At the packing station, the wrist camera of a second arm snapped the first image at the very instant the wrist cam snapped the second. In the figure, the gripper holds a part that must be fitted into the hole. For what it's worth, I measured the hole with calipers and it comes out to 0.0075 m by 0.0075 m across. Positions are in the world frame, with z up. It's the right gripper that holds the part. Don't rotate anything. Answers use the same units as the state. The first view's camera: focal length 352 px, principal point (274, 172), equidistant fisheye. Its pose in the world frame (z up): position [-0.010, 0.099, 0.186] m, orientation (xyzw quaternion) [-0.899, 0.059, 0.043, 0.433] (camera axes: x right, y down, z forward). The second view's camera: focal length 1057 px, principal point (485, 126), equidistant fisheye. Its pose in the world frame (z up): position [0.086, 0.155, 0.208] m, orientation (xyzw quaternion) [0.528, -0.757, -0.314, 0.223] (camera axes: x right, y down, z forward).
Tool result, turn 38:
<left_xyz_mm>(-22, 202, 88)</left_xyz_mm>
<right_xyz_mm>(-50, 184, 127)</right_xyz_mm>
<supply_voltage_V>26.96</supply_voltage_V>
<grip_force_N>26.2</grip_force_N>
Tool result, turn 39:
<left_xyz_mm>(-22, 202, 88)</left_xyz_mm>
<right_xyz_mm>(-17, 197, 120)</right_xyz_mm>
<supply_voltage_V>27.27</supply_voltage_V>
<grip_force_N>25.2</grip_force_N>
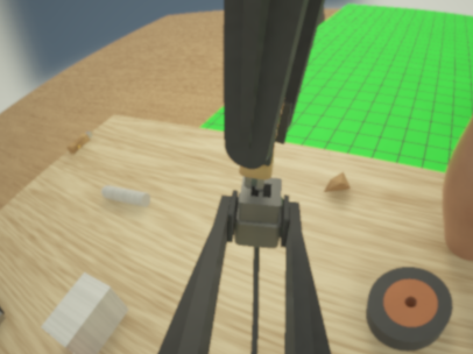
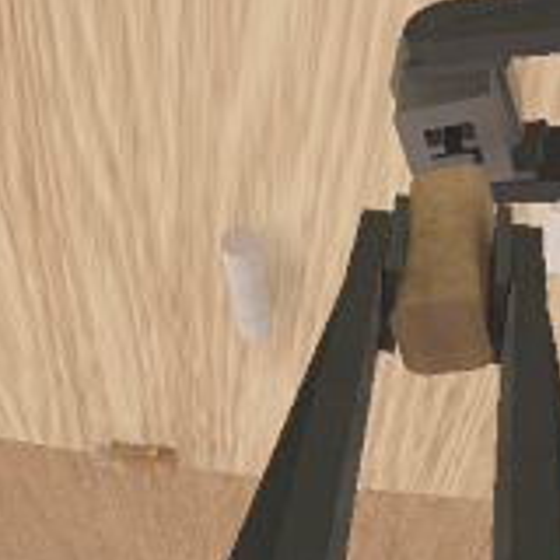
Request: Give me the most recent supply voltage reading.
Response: 27.27 V
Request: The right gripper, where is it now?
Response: (-17, 197, 120)
